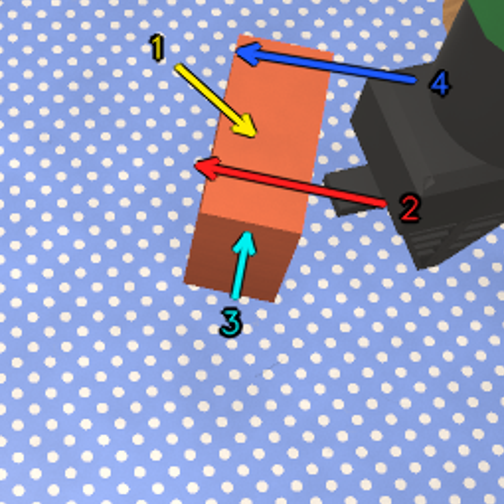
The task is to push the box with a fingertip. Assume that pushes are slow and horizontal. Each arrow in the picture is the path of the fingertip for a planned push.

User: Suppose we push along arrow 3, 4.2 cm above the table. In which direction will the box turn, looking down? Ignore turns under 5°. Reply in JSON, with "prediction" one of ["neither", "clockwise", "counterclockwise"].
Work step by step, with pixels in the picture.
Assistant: The push goes from (235, 296) to (247, 235).
In the picture, it goes mostly up.
The center of mass is at (256, 170). Projected to the push's height, it's at (261, 155).
The push's line passes through the center of mass.
Pushing up, through the center of mass, slides it with almost no turn.
Answer: {"prediction": "neither"}
